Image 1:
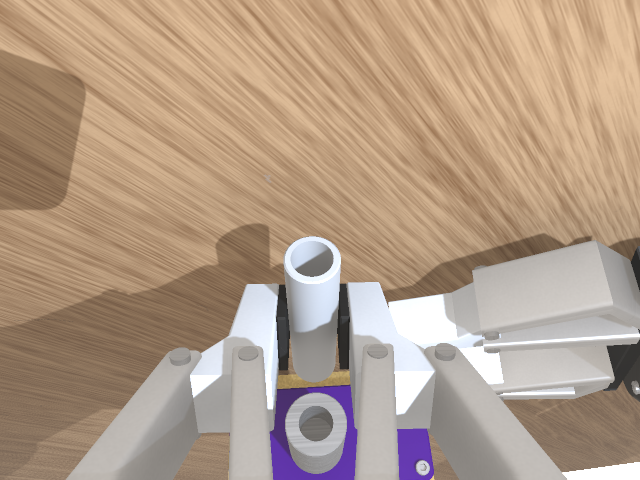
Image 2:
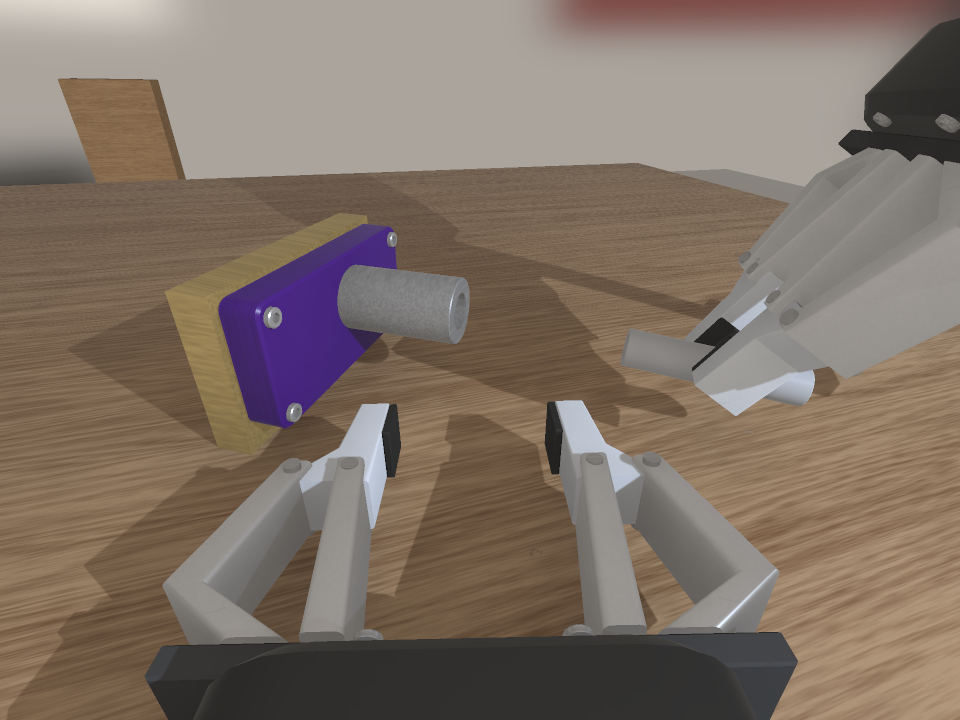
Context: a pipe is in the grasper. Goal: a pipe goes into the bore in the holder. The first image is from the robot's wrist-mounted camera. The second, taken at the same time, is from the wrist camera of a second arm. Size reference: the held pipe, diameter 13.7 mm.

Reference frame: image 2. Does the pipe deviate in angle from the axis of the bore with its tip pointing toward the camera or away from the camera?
toward
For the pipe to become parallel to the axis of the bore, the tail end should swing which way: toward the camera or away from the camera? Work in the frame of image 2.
toward
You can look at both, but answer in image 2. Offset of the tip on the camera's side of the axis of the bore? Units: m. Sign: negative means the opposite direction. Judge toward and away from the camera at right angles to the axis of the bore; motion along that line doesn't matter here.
-0.0023
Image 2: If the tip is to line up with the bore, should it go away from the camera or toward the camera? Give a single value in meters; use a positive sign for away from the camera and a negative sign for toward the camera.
-0.0023
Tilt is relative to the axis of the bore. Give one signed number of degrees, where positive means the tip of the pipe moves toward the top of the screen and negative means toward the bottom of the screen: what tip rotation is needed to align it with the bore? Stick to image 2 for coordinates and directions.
-5
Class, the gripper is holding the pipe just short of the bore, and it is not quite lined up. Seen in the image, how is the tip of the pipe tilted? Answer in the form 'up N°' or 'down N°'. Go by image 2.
up 5°
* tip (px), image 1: (314, 361)
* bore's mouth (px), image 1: (316, 423)
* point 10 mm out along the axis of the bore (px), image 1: (315, 417)
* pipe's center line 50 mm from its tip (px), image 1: (312, 280)
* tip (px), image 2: (625, 346)
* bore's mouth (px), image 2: (460, 311)
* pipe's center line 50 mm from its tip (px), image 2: (773, 380)
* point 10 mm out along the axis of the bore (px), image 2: (485, 314)
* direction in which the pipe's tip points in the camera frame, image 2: [-0.96, -0.23, 0.18]
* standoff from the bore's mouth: 0.0626 m
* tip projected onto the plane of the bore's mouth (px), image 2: (460, 323)
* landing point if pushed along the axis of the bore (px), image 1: (315, 410)
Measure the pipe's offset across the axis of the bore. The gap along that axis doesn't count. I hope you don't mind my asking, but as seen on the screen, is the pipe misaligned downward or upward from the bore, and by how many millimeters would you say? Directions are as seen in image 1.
Upward, 5.1 mm
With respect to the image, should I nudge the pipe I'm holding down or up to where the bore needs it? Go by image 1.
down
